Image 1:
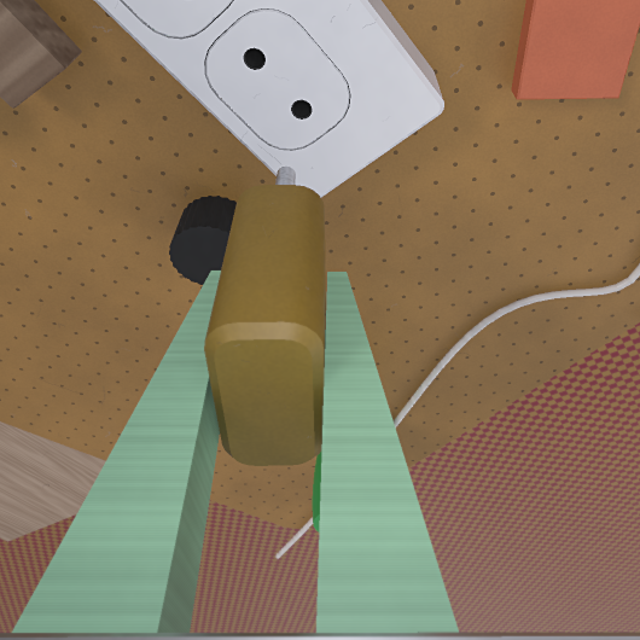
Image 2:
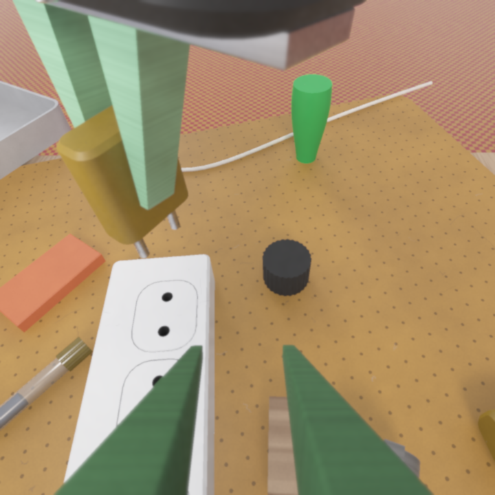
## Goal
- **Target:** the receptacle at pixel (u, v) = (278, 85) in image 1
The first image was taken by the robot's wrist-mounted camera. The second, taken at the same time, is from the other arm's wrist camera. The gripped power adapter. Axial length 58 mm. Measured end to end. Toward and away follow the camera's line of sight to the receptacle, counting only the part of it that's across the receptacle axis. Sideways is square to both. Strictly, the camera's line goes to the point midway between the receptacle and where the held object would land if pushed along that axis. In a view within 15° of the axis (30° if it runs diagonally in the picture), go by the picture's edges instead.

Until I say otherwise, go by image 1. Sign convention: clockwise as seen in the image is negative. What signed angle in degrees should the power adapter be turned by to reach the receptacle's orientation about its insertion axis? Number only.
40.1

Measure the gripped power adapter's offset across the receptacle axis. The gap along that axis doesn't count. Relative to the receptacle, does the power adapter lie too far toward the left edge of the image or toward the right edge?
It lies too far toward the right edge.

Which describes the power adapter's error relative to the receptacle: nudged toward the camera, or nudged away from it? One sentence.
It's nudged away from the camera.

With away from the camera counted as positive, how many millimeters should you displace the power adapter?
-13 mm
